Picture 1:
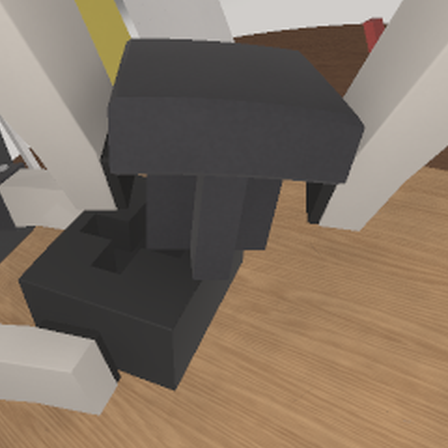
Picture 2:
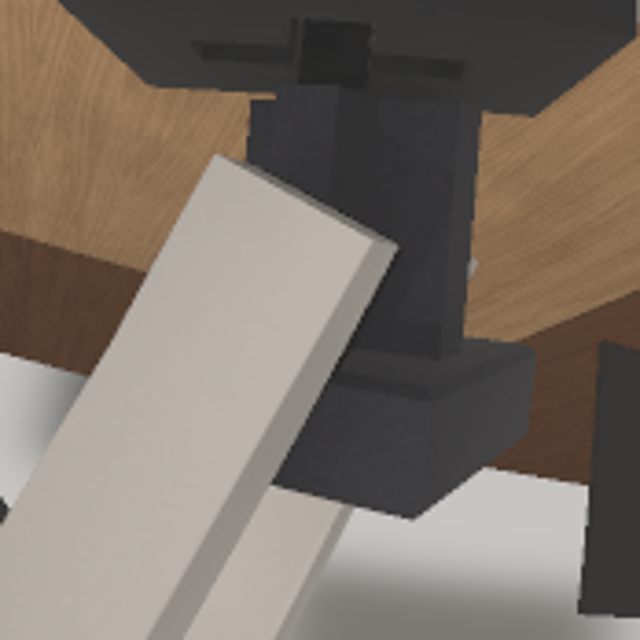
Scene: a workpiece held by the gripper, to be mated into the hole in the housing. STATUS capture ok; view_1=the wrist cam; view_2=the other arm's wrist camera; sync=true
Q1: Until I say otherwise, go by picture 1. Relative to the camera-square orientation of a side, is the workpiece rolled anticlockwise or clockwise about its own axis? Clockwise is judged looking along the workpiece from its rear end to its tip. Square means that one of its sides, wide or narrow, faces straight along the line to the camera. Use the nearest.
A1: Anticlockwise
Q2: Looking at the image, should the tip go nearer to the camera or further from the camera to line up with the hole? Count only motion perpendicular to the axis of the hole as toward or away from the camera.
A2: Further
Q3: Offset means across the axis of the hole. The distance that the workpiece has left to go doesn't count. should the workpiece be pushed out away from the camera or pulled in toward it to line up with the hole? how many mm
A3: pushed out away from the camera, 3.5 mm
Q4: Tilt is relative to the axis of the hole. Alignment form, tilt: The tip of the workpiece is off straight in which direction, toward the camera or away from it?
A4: The tip is off straight by 2° away from the camera.
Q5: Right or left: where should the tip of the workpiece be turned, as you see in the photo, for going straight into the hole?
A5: right
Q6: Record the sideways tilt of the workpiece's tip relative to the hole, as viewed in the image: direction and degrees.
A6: Left, 3°
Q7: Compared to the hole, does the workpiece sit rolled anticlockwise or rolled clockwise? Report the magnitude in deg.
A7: Anticlockwise, 27°
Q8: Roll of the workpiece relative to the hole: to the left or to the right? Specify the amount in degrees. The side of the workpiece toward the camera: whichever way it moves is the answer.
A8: Right, 27°
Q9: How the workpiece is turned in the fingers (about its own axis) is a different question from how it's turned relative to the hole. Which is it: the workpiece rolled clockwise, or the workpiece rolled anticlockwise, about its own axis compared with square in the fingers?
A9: Anticlockwise
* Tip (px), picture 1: (205, 238)
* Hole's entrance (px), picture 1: (134, 234)
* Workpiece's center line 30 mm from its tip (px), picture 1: (223, 98)
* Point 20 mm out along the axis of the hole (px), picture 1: (127, 148)
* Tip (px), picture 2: (363, 104)
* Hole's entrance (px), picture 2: (330, 59)
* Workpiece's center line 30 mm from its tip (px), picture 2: (339, 392)
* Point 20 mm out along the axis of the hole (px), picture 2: (310, 290)
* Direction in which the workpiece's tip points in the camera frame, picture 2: [0.08, -1.00, -0.04]
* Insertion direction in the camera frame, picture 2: [0.08, -1.00, 0.03]
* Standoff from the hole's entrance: 0.9 mm
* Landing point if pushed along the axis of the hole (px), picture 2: (364, 95)
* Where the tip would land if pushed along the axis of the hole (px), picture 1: (205, 242)
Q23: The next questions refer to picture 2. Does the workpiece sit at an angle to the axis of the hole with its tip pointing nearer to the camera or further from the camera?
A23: Nearer
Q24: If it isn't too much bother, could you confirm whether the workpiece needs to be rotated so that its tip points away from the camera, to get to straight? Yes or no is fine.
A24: Yes
